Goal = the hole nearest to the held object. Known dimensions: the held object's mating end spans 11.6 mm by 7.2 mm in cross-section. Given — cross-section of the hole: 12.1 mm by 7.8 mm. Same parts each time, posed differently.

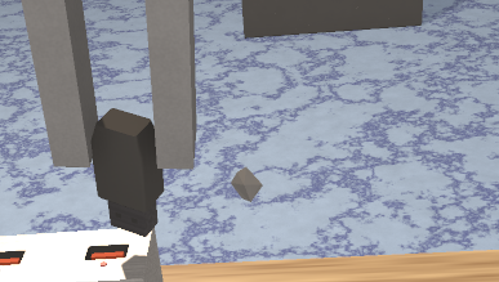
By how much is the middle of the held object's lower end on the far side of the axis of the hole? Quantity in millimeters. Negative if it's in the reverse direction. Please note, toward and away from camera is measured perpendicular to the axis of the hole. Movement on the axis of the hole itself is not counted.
0

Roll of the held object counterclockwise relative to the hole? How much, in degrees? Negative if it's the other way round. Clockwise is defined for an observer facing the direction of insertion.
-25

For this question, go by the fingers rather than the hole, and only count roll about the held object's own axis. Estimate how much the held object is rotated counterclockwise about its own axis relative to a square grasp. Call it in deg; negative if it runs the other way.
-25

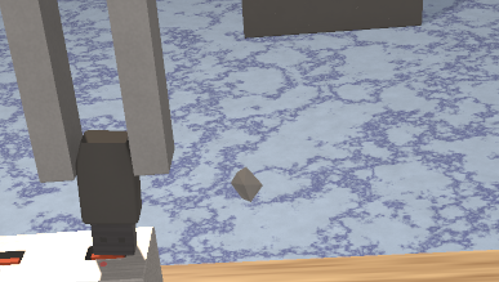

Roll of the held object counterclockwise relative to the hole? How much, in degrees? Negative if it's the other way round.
0

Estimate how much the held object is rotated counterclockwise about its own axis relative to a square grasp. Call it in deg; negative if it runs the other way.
0

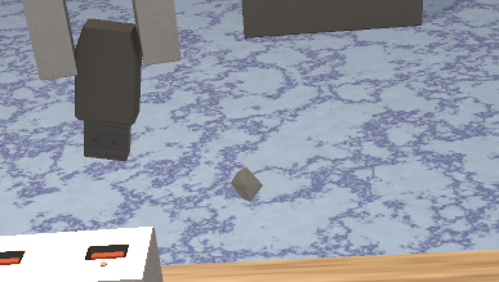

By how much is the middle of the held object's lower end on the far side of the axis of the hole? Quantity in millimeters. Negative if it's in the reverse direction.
4

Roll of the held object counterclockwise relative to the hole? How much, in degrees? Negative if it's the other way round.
-2

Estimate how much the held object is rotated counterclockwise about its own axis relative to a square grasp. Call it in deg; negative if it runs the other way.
-13

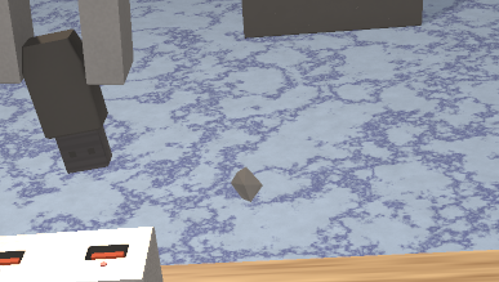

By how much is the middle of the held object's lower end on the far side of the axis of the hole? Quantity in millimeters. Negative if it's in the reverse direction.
2

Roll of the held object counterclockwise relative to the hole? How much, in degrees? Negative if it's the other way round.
0

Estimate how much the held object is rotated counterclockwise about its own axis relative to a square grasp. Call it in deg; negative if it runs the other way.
0

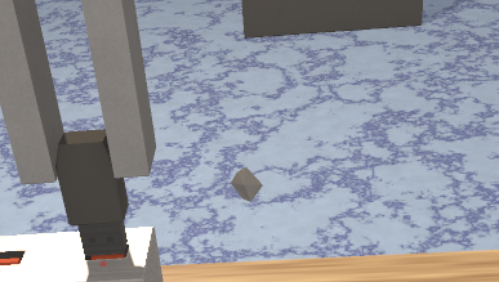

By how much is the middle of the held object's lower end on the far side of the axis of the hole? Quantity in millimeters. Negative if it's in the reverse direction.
0

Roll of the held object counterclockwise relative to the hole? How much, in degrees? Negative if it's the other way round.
0

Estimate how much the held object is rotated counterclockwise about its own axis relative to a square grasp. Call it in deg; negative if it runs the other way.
0

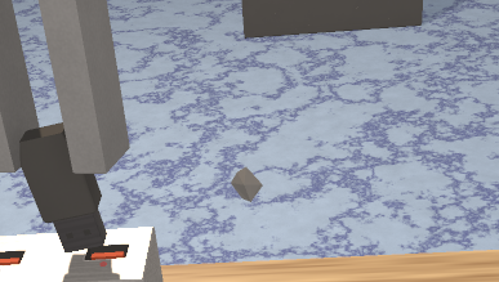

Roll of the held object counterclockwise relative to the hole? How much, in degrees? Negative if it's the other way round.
2

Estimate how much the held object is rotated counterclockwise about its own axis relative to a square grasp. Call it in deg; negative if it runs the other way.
13

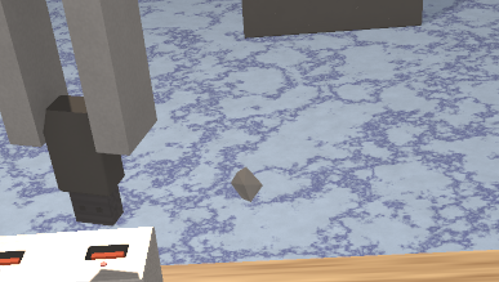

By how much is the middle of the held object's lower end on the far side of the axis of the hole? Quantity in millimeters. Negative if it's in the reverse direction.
0

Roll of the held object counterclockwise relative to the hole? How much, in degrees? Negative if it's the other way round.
-17

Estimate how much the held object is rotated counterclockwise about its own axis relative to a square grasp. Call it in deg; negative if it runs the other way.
0

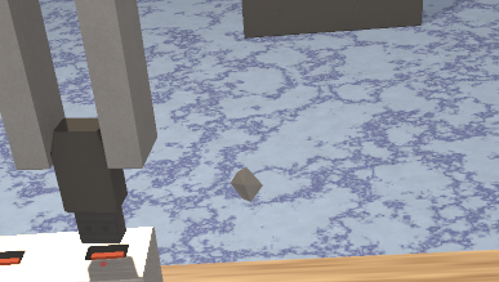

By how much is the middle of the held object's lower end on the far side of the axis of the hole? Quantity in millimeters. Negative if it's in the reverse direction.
0

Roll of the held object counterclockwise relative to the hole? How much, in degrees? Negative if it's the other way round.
-8

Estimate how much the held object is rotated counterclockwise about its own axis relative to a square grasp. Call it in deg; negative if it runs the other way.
-1
